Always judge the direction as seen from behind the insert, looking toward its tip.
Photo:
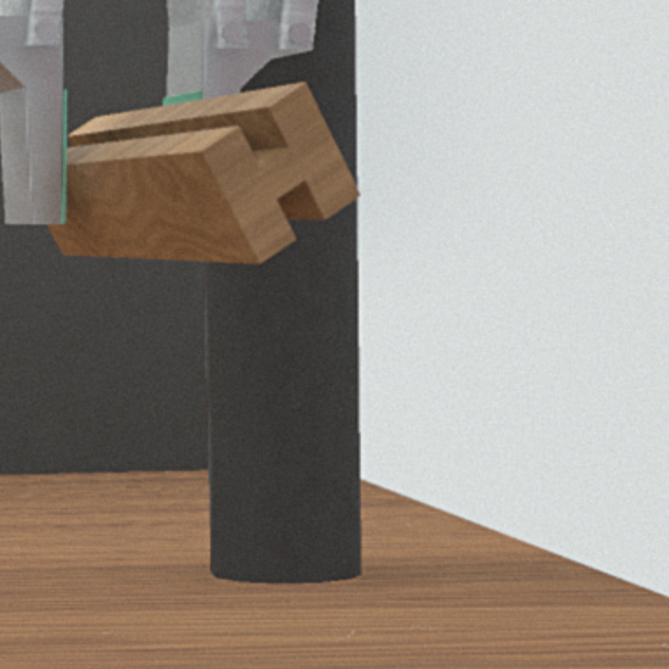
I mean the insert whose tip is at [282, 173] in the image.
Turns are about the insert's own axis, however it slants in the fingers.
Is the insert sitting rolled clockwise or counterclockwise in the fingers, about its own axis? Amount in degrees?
31.2 degrees clockwise
